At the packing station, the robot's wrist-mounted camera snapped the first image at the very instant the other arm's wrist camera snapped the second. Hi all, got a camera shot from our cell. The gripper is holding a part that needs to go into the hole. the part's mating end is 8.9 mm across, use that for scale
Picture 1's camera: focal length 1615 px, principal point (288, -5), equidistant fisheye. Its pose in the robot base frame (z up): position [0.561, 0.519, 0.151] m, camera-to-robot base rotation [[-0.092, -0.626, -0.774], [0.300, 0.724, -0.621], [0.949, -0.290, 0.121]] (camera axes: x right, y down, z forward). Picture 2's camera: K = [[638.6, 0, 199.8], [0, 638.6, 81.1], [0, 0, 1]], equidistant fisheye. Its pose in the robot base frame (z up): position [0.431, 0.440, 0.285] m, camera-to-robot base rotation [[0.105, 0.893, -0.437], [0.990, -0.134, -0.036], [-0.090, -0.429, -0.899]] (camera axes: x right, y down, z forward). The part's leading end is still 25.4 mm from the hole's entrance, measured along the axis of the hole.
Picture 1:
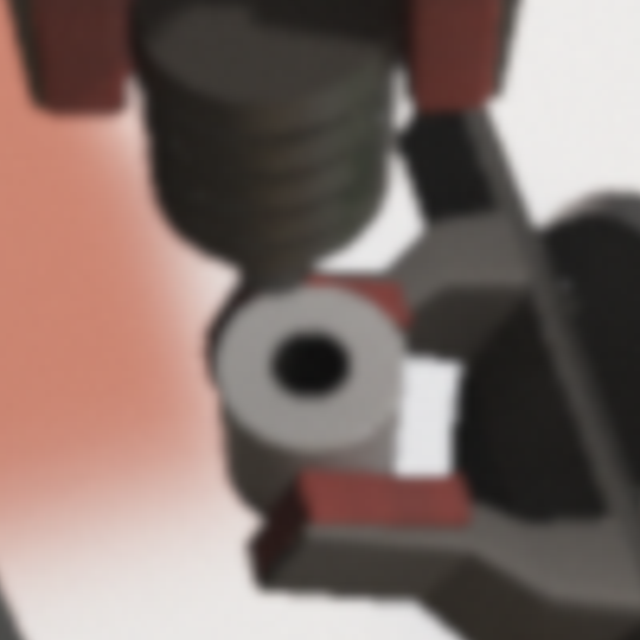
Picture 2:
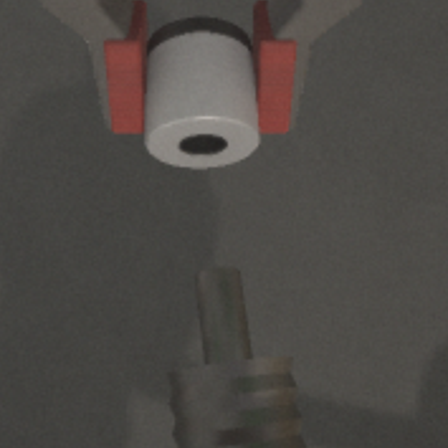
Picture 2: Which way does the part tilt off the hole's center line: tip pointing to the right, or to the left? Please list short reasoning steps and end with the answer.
Tip at (216, 272)
30 mm back along its center line: (237, 426)
If it were straight, that would be at (223, 428)
The difference has a component of 13.8 px to the right
At about 5.55 px/mm, that's 13.8 / 5.55 = 2.5 mm
Its tail end leans asin(2.5 / 30) = 5° that way, so its tip points to the left
Final answer: left

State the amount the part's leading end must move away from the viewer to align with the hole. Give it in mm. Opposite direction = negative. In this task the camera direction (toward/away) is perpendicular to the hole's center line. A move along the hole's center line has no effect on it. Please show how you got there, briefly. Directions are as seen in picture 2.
Picture 2: tip at (216, 272), hole at (203, 145)
Picture 1: tip at (273, 262), hole at (310, 364)
Let g be the gap along the axis, d the offset away from picture 2's camera, and s the offset to the right in picture 2
s ≈ 1.6 mm
In picture 2 it looks 24.8 mm out along the axis: 0.9 g + 0.44 d = 24.8
In picture 1 it looks -3.9 mm across the axis (right is positive): -0.97 d + 0.24 s = -3.9
Solving: g = 25.4 mm, d = 4.4 mm
Final answer: -4.4

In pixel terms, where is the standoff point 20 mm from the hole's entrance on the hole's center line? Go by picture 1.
(310, 270)

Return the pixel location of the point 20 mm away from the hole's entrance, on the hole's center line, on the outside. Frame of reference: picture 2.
(206, 240)

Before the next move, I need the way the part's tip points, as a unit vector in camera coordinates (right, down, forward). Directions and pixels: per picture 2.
[-0.12, -0.85, 0.51]

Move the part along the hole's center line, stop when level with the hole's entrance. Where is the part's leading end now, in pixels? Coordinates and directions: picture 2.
(211, 154)

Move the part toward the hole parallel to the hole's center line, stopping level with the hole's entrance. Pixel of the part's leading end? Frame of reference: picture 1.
(277, 383)
